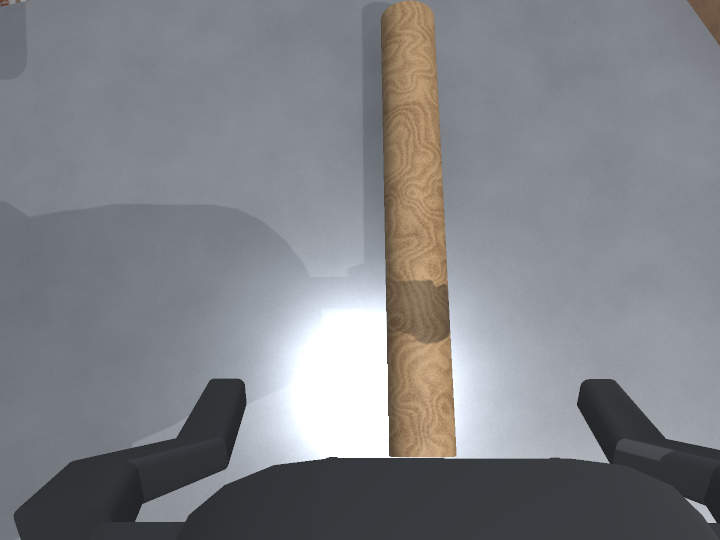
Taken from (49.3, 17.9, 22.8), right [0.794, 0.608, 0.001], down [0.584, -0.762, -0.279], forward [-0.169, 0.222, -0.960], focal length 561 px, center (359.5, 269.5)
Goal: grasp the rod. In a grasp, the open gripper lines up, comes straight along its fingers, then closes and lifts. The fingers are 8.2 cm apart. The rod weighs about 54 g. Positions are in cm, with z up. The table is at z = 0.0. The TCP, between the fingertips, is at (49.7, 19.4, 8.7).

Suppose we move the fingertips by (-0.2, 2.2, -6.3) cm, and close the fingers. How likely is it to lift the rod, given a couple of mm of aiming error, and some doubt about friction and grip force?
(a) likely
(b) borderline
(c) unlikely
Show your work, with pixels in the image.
Open fingertips: (314, 352) and (540, 352)
Their height above the table: 2.4 cm
Way in: clear.
The fingers overlap it by 0.4 cm from their tips.
They meet a corner or a slope.
That's too steep for friction to hold.
Answer: c

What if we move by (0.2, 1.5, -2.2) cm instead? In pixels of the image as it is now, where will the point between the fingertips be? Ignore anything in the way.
(442, 362)

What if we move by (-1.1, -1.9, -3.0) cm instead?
(333, 429)

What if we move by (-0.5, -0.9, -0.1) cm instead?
(374, 410)
